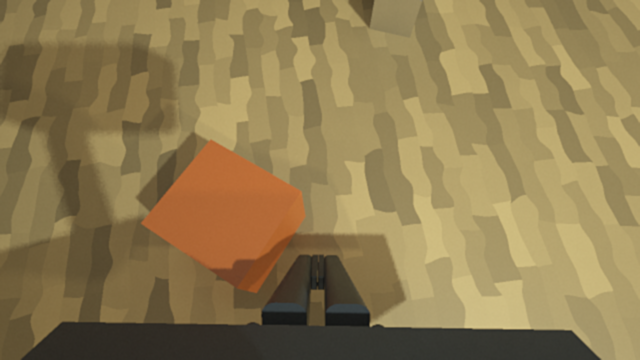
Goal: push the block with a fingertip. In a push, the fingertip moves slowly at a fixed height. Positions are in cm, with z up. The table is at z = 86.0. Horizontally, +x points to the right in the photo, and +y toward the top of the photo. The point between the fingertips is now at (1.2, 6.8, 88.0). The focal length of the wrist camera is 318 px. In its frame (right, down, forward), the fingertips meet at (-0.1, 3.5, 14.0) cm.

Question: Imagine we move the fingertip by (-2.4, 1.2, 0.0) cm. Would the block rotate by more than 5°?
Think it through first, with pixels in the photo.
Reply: The push goes from (318, 260) to (265, 233).
In the photo, it goes mostly left.
The center of mass is at (234, 219).
The push's line passes through the center of mass.
Pushing left, through the center of mass, slides it with almost no turn.
Answer: No

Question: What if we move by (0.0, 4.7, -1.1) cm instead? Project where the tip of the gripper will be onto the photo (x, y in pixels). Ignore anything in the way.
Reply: (318, 172)

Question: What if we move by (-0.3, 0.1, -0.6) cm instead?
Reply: (312, 260)

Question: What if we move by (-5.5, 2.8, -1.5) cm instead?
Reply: (212, 209)

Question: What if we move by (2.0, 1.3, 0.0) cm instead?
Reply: (361, 231)
